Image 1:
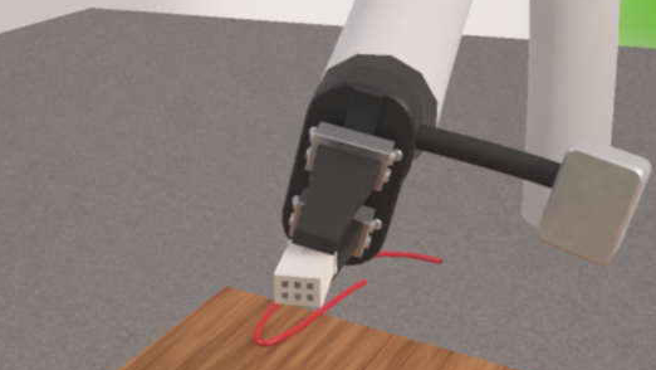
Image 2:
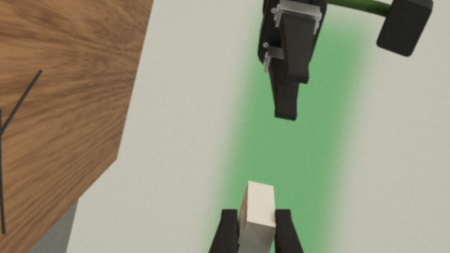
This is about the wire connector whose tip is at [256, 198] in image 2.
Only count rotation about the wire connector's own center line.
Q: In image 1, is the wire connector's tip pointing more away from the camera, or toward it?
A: Toward
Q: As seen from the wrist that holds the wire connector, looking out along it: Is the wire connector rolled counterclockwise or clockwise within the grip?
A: Clockwise
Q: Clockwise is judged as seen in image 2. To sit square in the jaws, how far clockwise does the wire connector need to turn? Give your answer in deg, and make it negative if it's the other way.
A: -15
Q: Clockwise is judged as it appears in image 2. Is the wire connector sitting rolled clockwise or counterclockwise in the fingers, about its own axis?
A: Clockwise
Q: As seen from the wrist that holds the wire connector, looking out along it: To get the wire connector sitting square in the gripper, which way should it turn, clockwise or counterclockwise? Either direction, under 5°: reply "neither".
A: Counterclockwise
